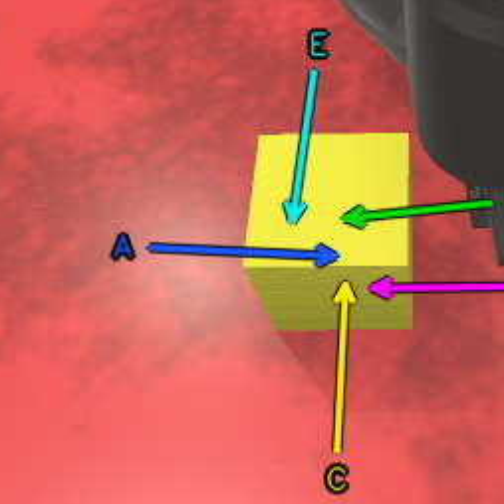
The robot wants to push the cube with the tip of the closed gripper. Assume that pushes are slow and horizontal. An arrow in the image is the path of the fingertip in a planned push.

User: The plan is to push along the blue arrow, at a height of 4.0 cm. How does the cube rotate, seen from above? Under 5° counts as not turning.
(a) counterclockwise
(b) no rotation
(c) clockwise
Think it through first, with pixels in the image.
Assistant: The push goes from (150, 247) to (334, 256).
In the image, it goes mostly right.
The center of mass is at (339, 235). Projected to the push's height, it's at (334, 215).
The push's line passes below the center of mass.
Pushing right, below the center of mass, turns it counterclockwise.
Answer: a
